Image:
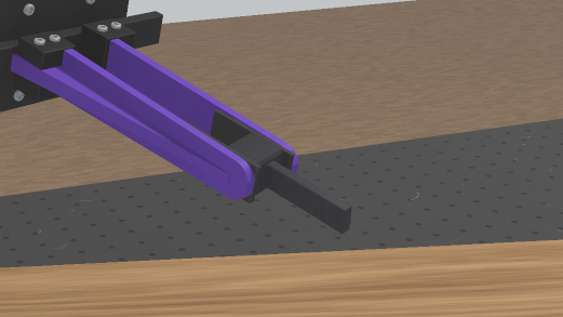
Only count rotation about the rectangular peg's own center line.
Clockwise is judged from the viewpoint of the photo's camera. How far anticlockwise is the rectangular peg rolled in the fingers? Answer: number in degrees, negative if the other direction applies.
12

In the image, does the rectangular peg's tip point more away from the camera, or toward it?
Toward

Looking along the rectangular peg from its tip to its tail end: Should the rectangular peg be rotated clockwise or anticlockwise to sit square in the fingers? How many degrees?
Clockwise, 12°

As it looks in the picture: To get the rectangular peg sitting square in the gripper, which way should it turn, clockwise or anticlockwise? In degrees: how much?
Clockwise, 12°
